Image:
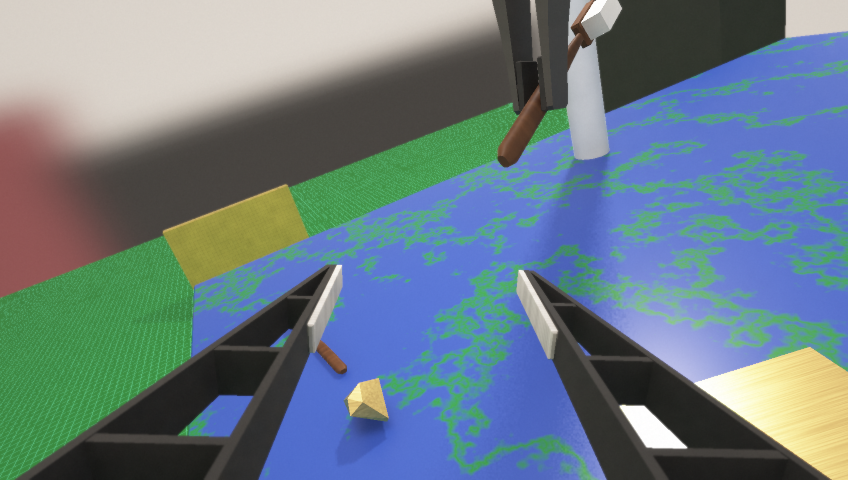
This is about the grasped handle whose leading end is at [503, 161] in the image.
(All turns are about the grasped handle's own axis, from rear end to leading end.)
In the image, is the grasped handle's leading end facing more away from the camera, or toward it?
Toward

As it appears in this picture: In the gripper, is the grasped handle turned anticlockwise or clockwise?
Anticlockwise

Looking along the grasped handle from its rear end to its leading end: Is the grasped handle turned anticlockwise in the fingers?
No

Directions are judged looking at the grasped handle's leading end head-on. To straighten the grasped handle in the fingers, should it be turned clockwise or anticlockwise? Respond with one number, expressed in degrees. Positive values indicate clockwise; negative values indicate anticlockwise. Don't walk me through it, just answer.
16

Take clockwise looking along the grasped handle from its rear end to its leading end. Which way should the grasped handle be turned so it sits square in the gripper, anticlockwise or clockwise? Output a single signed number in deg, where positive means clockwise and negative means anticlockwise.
-16
